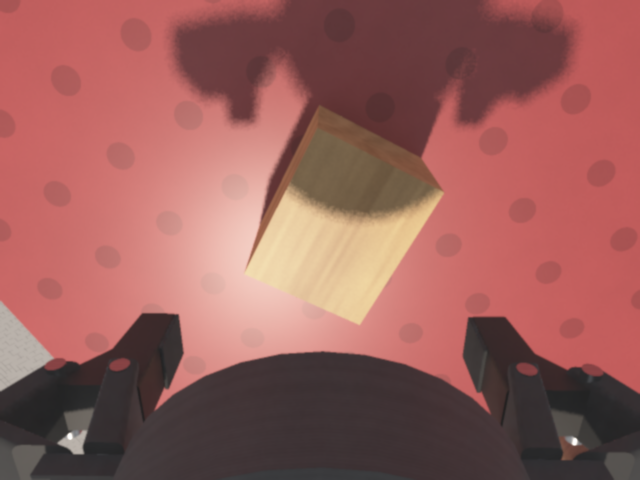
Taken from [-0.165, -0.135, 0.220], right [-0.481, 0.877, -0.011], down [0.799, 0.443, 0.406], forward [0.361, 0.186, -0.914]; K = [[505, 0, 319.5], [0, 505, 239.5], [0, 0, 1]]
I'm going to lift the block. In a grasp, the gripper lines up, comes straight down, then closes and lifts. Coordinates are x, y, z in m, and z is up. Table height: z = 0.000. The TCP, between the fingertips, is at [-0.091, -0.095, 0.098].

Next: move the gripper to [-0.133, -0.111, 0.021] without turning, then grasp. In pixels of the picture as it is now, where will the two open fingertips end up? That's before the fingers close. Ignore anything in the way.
[236, 125] and [444, 127]

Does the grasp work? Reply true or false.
false

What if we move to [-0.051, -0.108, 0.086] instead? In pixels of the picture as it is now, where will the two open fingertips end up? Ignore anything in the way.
[106, 384] and [351, 387]

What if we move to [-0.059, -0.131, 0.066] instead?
[75, 306] and [304, 308]

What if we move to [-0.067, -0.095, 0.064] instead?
[181, 327] and [404, 330]
